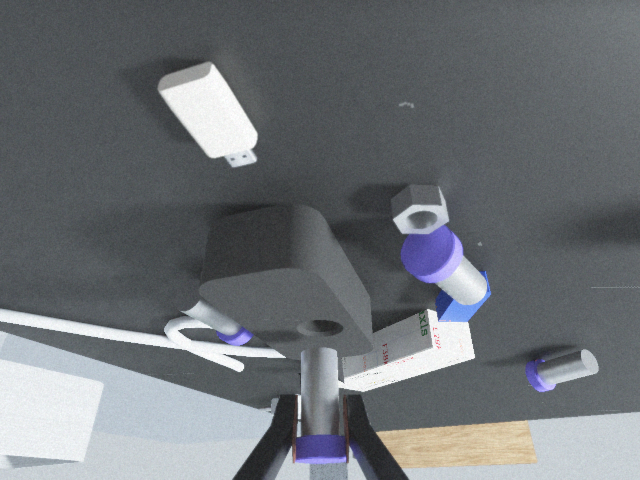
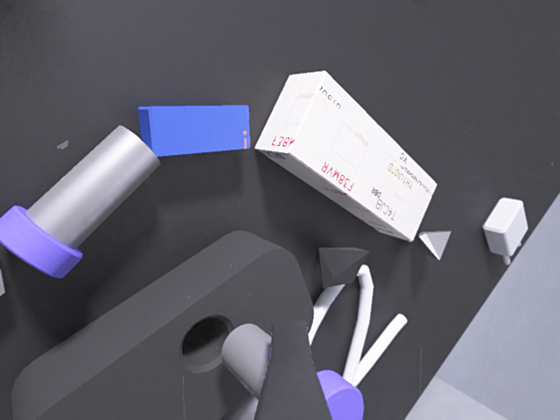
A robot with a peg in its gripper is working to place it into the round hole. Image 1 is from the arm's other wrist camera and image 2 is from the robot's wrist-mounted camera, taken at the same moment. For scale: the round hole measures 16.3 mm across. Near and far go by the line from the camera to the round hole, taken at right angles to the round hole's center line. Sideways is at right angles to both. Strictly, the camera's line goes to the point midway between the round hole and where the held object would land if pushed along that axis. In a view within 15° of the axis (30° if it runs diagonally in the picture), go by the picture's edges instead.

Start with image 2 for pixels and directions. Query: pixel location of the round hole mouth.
(208, 343)
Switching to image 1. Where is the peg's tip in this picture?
(319, 353)
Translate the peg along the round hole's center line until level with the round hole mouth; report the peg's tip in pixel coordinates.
(319, 335)
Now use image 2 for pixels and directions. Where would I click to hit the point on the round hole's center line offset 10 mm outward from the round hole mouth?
(223, 360)
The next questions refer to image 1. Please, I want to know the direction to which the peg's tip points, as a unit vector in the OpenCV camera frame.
[-0.02, -0.84, 0.54]
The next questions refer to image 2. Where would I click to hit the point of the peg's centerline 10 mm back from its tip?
(260, 363)
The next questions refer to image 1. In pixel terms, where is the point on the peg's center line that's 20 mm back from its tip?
(319, 403)
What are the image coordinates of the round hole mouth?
(320, 328)
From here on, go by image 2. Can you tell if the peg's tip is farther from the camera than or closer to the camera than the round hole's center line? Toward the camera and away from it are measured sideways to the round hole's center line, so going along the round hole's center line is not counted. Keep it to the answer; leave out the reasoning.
Farther
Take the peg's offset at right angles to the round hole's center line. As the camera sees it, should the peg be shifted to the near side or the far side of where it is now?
the near side
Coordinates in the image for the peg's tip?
(242, 346)
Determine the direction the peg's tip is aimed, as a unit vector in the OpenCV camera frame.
[-0.60, -0.19, 0.78]
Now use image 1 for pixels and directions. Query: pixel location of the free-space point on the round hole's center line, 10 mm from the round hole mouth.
(320, 352)
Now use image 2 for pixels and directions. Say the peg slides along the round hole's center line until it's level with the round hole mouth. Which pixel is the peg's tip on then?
(230, 335)
